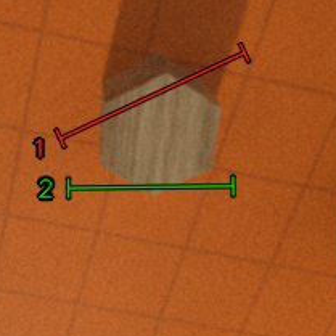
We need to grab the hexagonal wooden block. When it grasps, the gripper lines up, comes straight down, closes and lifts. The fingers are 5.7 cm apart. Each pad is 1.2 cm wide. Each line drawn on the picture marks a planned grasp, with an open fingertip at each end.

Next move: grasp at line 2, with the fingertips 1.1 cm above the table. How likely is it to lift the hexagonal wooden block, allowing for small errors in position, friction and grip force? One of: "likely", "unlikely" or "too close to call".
unlikely
